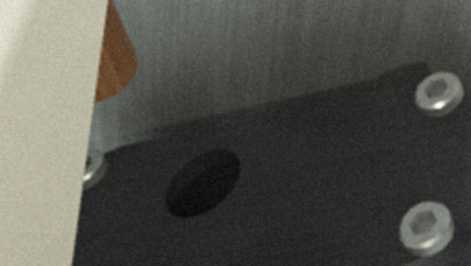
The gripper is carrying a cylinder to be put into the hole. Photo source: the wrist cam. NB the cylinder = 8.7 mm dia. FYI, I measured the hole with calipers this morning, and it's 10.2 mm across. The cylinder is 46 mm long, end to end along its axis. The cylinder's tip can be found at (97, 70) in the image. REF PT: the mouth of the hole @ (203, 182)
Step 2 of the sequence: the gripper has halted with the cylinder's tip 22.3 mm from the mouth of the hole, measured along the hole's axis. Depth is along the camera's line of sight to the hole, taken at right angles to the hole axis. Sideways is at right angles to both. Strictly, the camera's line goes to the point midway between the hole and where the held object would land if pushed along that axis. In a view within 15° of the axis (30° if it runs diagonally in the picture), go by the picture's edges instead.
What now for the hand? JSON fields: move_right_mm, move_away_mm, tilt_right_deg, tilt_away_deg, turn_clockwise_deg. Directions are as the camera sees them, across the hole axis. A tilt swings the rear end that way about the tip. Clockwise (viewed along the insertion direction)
{"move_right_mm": 1.2, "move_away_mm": 0.3, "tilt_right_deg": -8, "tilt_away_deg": 19, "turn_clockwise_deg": 0}

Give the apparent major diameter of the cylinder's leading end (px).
85 px

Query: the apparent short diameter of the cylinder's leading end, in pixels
59 px

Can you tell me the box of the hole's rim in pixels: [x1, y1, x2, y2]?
[165, 149, 240, 218]

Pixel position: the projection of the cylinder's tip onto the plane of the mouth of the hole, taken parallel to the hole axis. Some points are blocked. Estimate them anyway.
(195, 190)

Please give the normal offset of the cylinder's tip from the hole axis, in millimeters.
1.3 mm
